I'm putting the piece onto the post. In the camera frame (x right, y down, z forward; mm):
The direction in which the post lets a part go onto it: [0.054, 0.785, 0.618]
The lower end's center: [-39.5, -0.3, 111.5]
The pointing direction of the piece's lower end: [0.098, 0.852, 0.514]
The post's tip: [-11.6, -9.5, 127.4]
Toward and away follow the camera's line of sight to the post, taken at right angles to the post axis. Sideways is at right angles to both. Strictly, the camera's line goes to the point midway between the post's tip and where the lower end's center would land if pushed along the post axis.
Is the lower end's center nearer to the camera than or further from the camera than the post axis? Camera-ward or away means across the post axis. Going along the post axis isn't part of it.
Nearer
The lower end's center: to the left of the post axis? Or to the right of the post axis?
Left
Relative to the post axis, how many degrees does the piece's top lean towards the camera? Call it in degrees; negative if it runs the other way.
-7.5
